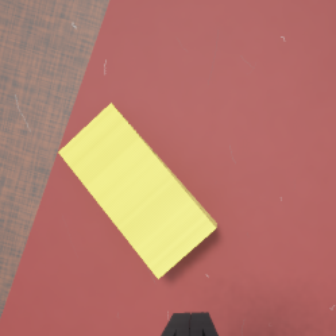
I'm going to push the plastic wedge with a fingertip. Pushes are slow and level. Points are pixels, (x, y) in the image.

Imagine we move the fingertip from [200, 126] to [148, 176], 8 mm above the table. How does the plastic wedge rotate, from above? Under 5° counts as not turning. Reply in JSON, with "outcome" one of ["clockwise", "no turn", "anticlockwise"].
{"outcome": "anticlockwise"}
